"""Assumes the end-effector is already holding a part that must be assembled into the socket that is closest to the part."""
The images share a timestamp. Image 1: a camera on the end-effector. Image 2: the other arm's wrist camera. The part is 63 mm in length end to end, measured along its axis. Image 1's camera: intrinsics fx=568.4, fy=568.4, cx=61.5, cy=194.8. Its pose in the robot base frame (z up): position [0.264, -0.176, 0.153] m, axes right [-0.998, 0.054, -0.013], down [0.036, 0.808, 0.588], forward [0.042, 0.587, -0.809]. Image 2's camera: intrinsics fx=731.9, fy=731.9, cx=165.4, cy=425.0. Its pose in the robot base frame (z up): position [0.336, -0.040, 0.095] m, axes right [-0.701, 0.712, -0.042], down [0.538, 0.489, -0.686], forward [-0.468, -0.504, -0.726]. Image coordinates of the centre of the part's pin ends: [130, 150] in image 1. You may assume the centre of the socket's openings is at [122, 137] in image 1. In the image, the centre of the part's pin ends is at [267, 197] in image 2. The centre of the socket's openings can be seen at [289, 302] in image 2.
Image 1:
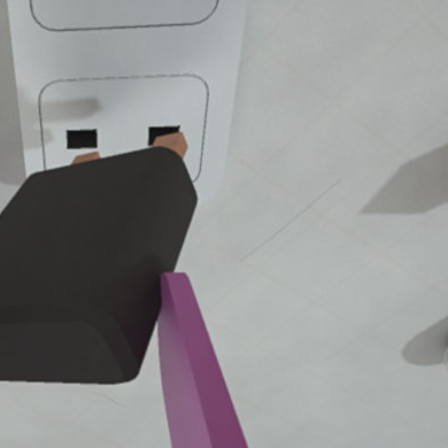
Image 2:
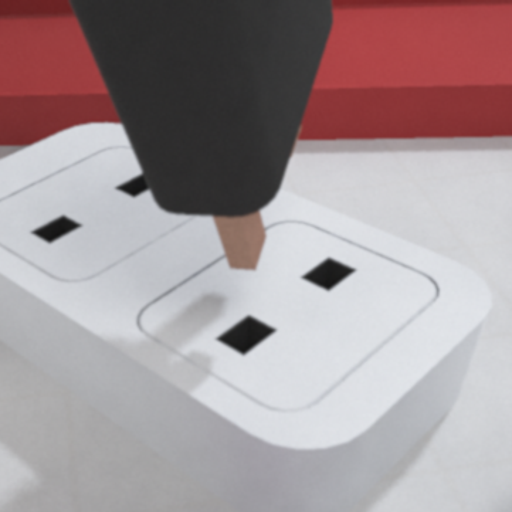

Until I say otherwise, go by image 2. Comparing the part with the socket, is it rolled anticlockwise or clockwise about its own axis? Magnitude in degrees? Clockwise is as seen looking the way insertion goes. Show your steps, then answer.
Across its tip, its midline runs from [255, 197] to [280, 198]
Matched to the socket, that would run from [257, 193] to [277, 202]
So it's rolled about 23° anticlockwise
Answer: Anticlockwise, 23°
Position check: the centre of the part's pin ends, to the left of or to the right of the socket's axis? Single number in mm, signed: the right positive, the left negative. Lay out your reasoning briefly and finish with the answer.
Tip at [267, 197], socket at [289, 302]
Gap along the axis ≈ 16.8 mm
Pushed straight in, it lands at [261, 286]
Its miss has a component of 28.6 px to the left
Scale that way ≈ 5.97 px/mm
Offset = 28.6 / 5.97 = 4.8 mm
Answer: -4.8
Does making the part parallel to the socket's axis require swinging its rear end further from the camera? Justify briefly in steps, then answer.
If it were straight, the part would be seen about 61° from end-on
It's seen about 44° from end-on
Its rear end leans 61 - 44 = 17° nearer to the camera, so its tip points further from the camera
Answer: Yes
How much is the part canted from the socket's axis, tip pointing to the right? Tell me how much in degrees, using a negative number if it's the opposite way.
12
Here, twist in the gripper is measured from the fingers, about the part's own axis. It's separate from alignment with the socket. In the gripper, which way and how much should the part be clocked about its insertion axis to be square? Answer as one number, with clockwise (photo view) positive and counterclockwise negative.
24°
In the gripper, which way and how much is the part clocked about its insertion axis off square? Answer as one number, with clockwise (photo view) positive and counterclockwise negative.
-24°
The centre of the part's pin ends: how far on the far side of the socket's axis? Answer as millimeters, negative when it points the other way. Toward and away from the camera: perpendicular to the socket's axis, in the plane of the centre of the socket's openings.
4.0
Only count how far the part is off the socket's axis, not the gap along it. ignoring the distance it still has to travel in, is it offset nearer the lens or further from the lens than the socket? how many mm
further from the lens, 4.0 mm
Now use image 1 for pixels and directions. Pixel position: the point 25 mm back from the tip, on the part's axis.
[95, 212]
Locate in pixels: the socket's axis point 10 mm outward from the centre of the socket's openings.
[125, 157]
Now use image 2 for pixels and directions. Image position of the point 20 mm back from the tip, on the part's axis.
[242, 90]
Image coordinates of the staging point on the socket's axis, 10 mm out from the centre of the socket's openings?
[294, 251]
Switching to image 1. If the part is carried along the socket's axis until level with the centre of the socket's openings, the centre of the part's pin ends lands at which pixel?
[124, 117]
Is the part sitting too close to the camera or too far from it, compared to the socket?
Too close
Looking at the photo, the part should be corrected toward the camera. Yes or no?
No
